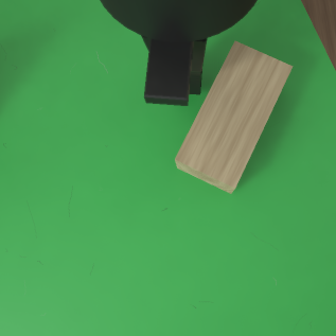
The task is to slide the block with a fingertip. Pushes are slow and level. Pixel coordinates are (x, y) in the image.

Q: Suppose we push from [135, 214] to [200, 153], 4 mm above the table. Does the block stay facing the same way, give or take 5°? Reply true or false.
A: true
